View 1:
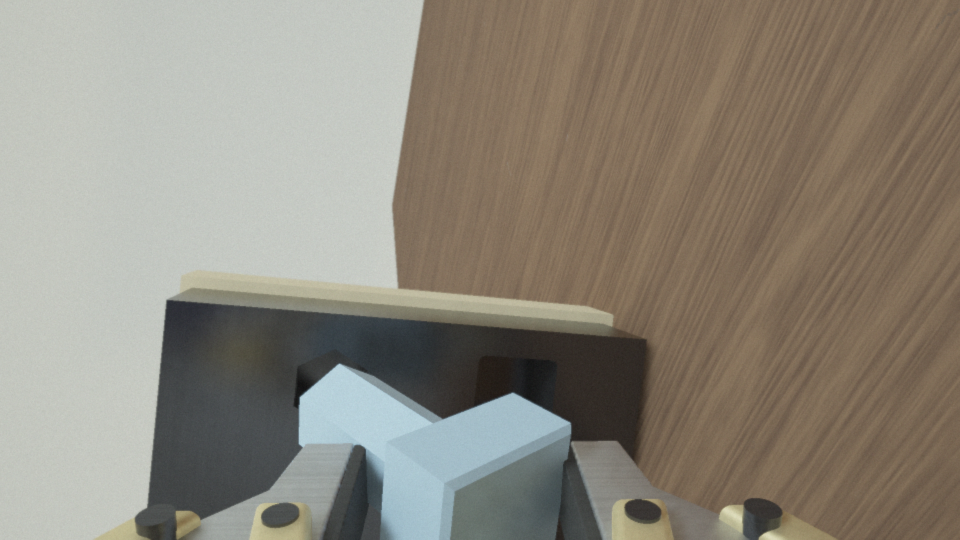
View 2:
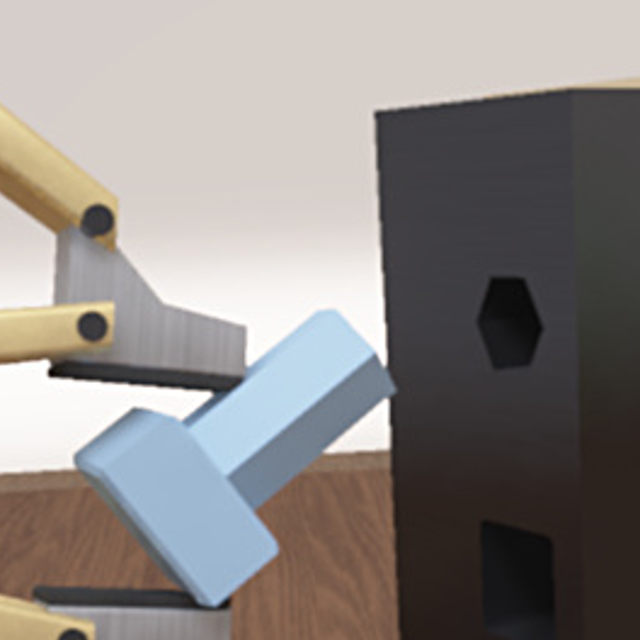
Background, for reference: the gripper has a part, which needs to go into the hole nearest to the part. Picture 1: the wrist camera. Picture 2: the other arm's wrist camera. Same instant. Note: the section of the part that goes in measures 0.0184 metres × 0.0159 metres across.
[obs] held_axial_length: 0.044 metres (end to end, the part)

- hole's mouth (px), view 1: (331, 388)
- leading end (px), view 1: (337, 408)
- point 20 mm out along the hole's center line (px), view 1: (331, 412)
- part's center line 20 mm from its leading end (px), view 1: (403, 456)
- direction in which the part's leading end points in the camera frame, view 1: [-0.70, -0.26, 0.67]
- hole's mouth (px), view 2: (509, 324)
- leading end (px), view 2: (357, 349)
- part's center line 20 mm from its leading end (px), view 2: (259, 429)
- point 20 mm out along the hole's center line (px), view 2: (412, 335)
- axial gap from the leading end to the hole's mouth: 34 mm
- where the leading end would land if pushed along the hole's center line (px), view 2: (526, 330)
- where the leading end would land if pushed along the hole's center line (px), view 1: (335, 369)
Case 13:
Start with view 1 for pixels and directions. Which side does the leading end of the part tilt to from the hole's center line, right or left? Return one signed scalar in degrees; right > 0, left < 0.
-32
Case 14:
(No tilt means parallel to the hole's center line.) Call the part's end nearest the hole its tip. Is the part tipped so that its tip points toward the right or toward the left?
Its tip points toward the left.
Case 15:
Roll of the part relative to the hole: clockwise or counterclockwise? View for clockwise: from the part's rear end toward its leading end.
counterclockwise
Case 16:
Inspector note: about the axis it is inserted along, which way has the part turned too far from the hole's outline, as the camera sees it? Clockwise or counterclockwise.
counterclockwise
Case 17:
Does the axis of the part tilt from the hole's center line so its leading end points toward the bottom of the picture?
no
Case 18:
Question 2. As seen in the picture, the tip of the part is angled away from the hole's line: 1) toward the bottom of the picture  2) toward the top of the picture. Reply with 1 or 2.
2
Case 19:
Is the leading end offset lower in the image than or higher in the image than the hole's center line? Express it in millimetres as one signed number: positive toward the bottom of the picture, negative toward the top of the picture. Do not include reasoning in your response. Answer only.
-5
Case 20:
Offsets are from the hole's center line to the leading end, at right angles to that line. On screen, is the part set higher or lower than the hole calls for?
higher
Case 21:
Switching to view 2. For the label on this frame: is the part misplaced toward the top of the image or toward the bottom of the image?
Bottom
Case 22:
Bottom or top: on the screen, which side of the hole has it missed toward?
bottom
